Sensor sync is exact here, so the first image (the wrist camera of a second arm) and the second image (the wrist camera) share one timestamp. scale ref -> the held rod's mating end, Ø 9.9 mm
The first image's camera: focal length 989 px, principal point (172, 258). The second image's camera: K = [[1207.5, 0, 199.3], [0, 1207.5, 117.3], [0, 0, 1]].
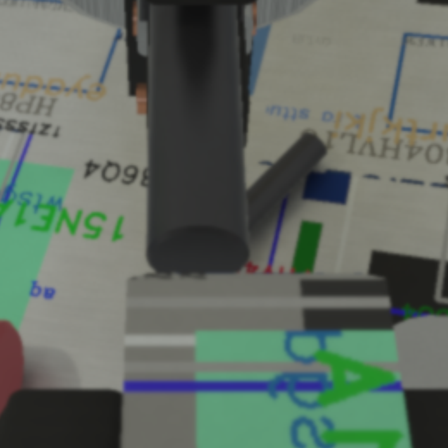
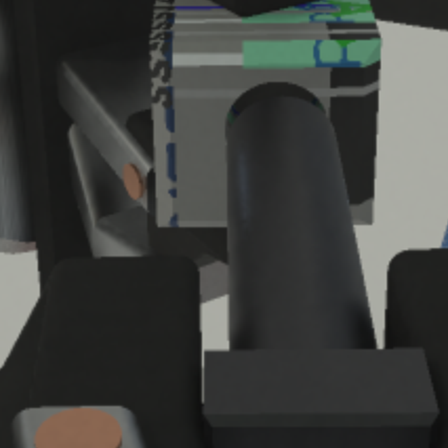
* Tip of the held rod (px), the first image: (197, 260)
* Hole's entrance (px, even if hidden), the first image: (227, 335)
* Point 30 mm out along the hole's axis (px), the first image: (218, 92)
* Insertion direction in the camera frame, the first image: [0.00, 0.83, -0.56]
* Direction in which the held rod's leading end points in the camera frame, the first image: [0.00, 0.83, -0.56]
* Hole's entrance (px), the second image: (276, 129)
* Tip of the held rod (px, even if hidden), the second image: (281, 143)
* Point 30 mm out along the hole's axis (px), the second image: (294, 303)
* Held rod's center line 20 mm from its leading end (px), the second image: (293, 262)
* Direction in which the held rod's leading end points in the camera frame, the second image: [0.01, -0.43, 0.90]
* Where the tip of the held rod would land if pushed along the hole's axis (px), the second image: (277, 105)
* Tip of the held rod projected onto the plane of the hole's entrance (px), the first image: (199, 336)
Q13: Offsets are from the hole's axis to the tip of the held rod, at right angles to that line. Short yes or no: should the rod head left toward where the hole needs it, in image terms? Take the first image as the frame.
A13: No
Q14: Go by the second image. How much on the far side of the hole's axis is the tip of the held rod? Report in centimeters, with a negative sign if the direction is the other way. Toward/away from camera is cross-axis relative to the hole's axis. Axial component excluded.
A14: -0.3
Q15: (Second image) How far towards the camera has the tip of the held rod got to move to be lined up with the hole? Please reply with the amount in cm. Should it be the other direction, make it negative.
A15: -0.3
